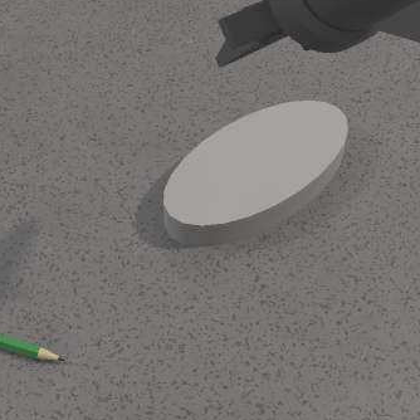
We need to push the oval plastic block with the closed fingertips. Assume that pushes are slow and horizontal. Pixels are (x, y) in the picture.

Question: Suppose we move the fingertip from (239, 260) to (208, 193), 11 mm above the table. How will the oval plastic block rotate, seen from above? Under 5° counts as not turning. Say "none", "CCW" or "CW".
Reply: CW
